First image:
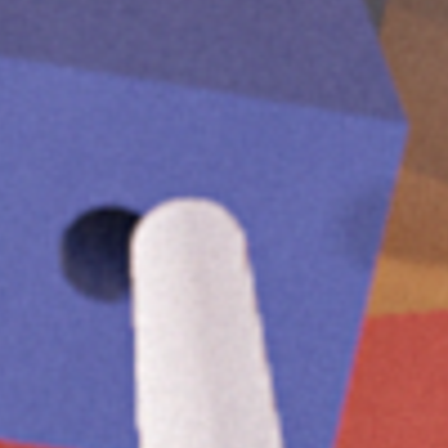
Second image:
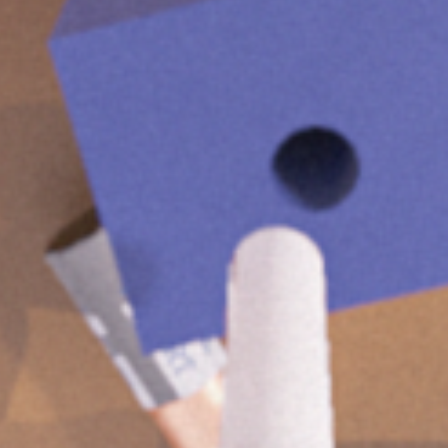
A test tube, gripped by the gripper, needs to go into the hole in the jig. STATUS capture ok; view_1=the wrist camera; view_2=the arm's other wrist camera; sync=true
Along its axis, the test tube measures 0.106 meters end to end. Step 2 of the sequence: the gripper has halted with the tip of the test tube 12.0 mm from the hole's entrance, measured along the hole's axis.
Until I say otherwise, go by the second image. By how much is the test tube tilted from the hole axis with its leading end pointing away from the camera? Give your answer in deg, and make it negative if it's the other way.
-0.5
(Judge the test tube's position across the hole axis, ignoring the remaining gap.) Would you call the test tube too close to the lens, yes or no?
No
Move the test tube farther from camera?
No
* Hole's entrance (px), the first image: (110,254)
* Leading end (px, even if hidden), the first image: (188,248)
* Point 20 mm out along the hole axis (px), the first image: (106,333)
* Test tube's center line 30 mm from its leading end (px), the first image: (203,381)
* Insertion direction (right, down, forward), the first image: [-0.02, -0.41, 0.91]
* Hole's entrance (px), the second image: (315,169)
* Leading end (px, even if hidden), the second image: (276,268)
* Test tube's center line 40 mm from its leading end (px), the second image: (274,425)
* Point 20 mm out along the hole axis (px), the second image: (322,225)
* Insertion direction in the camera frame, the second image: [0.02, -0.42, 0.91]
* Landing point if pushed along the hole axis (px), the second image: (274,232)
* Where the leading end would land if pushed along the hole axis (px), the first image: (187,204)
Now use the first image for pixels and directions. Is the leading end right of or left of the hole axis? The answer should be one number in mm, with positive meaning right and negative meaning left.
7.8
